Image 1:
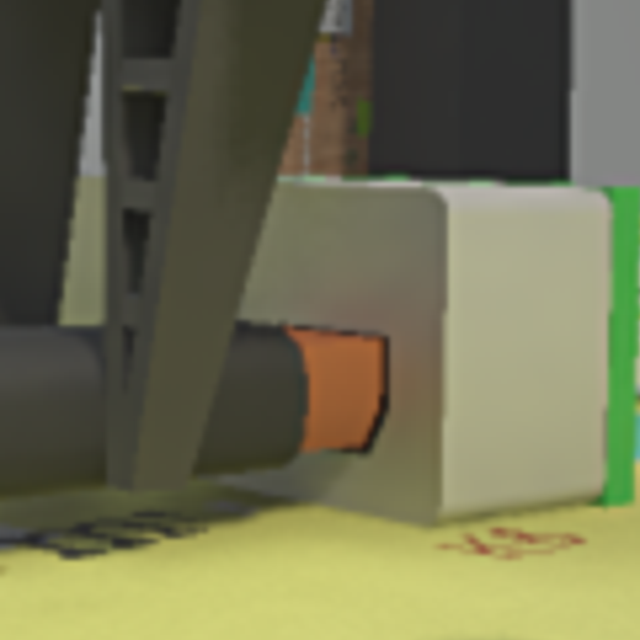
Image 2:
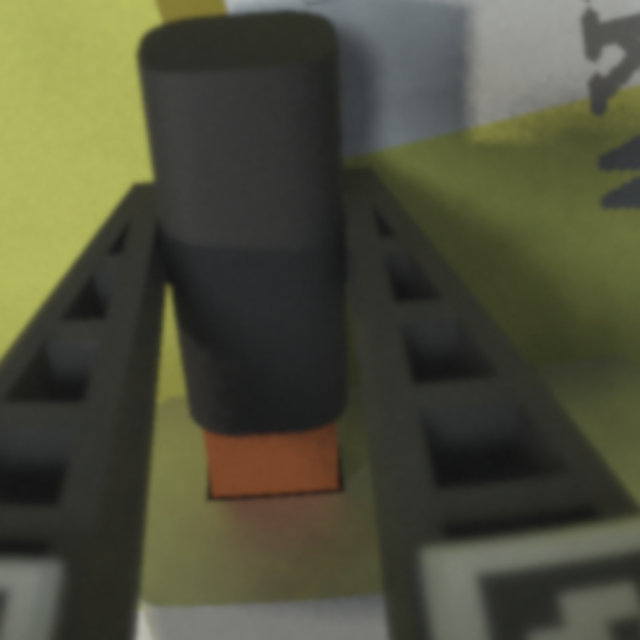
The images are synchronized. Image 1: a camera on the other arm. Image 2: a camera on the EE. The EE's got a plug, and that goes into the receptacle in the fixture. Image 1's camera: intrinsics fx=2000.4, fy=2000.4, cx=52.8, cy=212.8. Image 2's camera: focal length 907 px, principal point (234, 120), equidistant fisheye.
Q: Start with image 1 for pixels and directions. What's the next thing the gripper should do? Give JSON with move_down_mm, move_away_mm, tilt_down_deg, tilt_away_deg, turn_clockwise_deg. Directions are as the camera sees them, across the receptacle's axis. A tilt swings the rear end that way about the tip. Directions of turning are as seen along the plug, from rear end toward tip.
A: {"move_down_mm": 0.4, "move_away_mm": 0.1, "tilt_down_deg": 0, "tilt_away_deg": 0, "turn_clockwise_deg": 0}
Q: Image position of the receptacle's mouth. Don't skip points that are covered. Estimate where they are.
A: (331, 389)
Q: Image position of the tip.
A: (329, 385)
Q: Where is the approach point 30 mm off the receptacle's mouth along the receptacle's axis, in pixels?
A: (99, 408)
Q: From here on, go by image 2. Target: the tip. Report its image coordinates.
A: (273, 460)
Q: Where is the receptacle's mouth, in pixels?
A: (274, 459)
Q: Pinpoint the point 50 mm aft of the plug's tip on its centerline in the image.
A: (239, 65)
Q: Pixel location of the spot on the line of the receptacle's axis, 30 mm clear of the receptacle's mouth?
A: (254, 252)
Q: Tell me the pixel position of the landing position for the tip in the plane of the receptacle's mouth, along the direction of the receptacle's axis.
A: (274, 461)
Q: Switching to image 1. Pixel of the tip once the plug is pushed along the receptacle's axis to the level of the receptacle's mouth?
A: (331, 385)
